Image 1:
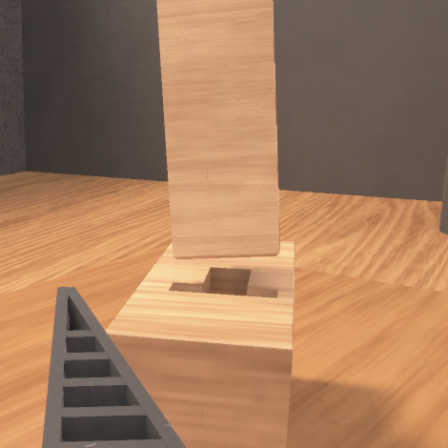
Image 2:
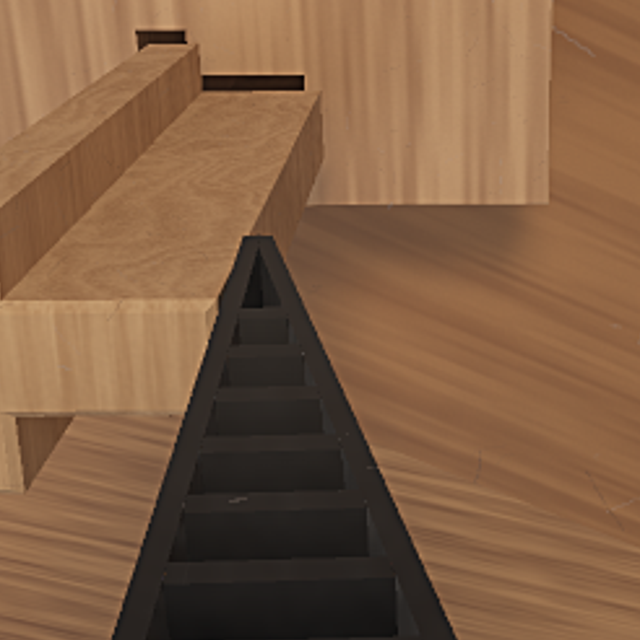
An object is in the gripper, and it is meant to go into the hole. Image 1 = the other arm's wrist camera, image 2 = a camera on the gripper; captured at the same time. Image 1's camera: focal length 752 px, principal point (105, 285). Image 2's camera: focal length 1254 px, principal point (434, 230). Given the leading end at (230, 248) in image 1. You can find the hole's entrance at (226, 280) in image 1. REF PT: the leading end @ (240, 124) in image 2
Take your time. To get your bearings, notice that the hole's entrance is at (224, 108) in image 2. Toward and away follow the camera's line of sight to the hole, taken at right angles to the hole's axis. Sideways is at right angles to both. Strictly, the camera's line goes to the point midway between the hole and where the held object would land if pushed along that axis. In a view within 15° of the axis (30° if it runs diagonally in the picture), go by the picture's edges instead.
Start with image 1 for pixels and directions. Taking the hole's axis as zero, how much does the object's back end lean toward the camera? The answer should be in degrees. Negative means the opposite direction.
-2
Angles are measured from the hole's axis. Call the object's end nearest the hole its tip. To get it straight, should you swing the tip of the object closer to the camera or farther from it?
farther
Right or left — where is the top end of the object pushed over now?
It is pushed over to the left.
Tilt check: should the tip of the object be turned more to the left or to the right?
left
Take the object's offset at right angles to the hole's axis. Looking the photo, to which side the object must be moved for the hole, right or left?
Left
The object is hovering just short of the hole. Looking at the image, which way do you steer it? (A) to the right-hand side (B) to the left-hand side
B
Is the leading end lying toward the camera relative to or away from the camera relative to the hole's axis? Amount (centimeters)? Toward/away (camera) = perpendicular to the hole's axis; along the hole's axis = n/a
away, 0.51 cm
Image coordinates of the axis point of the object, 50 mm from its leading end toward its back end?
(223, 102)
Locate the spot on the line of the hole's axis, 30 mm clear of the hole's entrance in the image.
(230, 195)
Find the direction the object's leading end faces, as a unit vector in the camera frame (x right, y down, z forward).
[0.08, 0.97, 0.23]
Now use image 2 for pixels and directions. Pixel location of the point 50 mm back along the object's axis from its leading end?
(194, 187)
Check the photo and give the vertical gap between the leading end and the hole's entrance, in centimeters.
1.04 cm
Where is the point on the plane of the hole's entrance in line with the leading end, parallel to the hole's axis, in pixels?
(248, 109)
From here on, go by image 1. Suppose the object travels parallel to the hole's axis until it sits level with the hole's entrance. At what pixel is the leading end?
(228, 276)
